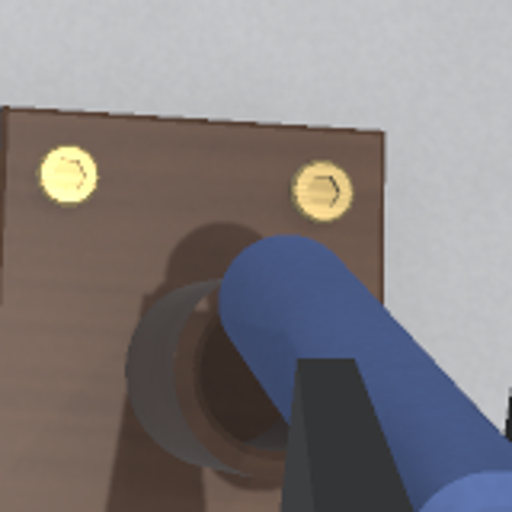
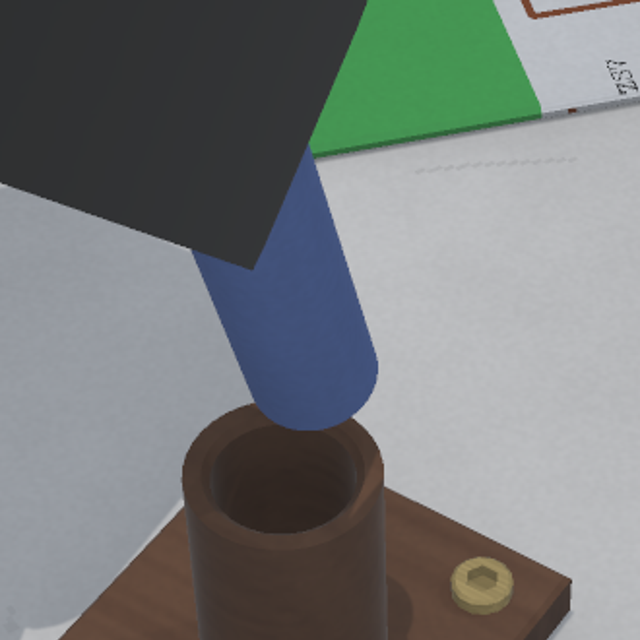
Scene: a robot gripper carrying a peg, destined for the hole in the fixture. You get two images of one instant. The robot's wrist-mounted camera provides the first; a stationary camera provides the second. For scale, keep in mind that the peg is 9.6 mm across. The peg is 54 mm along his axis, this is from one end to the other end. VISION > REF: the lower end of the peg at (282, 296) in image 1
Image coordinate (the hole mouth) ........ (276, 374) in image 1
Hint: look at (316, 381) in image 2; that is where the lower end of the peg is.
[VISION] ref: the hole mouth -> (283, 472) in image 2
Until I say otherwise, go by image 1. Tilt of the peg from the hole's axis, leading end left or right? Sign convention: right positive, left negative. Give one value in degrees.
0
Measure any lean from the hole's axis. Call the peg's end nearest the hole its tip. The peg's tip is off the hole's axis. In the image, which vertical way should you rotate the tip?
Down
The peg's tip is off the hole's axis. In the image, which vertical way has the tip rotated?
Up
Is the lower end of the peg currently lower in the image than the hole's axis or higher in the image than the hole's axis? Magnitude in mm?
higher, 5.5 mm
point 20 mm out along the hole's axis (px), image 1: (336, 375)
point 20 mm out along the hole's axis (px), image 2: (270, 280)
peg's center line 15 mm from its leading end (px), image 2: (278, 277)
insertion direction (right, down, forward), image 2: [-0.06, 0.63, 0.78]
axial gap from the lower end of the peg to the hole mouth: 4.7 mm
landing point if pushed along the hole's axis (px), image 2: (318, 424)
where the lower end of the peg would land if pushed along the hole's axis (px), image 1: (269, 298)
